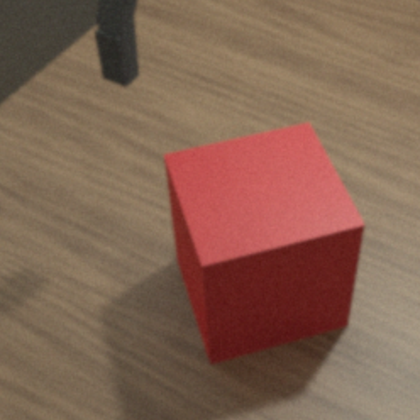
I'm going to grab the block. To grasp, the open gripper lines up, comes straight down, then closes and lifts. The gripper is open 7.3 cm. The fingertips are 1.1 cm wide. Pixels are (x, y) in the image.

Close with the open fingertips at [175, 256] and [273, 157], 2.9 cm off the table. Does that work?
No.
